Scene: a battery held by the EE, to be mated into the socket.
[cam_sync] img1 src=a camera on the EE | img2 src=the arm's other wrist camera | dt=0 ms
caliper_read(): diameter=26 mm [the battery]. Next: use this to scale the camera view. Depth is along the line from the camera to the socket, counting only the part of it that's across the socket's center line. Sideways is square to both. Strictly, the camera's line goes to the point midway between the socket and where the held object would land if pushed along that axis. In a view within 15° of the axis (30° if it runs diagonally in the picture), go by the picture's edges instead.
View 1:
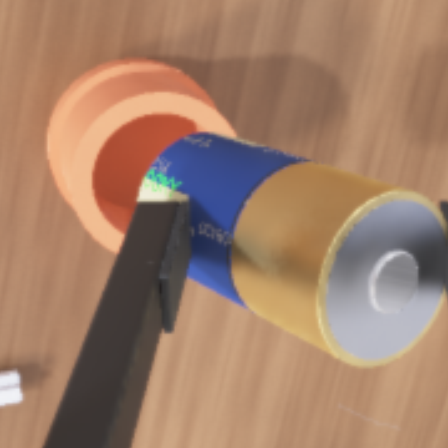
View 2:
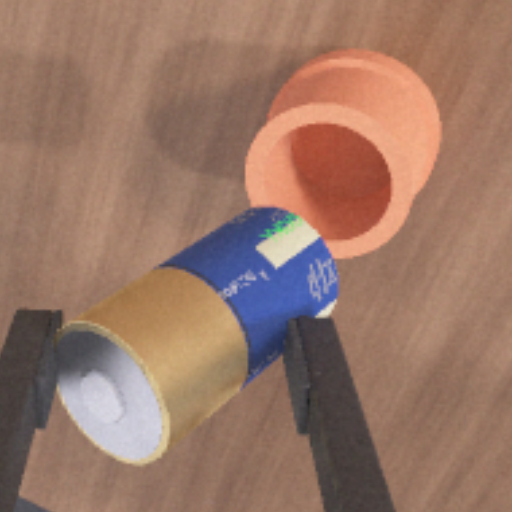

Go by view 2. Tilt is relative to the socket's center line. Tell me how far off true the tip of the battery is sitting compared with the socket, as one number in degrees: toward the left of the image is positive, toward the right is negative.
-18°

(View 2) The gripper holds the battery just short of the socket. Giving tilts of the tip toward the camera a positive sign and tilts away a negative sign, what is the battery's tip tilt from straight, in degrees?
+8°

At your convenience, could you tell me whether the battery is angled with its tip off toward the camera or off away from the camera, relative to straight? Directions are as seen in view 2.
Toward

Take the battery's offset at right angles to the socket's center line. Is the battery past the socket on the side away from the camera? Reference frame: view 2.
Yes
